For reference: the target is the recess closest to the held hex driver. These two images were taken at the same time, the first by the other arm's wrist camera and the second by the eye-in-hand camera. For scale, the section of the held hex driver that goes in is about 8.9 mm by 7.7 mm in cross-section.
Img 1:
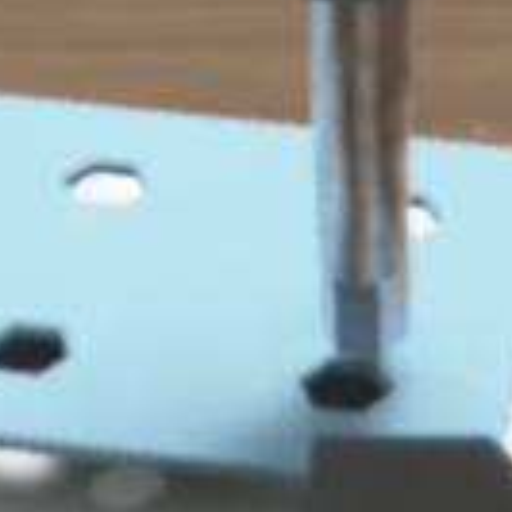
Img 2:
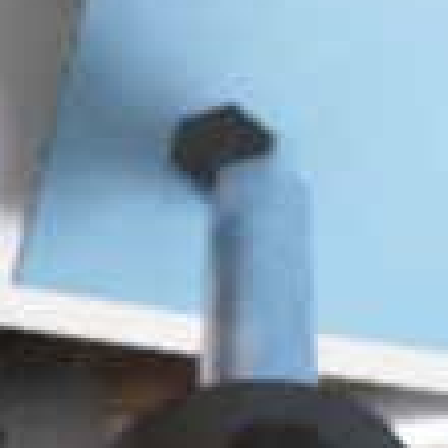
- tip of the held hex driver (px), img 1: (365, 332)
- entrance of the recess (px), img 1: (345, 383)
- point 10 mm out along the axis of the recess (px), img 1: (345, 298)
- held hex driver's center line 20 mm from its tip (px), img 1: (362, 168)
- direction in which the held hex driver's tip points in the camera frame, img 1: [0.00, 0.65, 0.76]
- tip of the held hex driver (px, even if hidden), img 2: (258, 197)
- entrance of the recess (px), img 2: (220, 152)
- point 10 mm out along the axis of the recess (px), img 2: (233, 213)
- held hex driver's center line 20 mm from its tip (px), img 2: (258, 322)
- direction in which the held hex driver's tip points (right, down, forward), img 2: [0.00, -0.51, 0.86]
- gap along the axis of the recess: 4.1 mm
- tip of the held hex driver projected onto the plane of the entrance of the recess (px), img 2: (252, 173)
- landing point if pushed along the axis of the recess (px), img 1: (364, 366)
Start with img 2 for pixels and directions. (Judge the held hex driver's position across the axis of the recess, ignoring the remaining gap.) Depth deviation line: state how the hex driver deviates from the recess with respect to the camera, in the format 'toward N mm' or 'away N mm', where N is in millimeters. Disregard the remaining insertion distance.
away 2.6 mm
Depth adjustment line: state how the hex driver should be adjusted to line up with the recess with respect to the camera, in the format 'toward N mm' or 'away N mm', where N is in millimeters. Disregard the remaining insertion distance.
toward 2.6 mm
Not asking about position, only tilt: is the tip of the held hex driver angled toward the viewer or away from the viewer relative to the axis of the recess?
away
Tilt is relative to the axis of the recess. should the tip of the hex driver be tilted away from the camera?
no
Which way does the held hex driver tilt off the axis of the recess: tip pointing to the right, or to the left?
right
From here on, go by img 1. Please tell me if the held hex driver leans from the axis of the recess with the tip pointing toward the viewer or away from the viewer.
away
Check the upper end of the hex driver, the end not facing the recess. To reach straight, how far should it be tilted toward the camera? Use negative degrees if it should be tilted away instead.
-6.6°
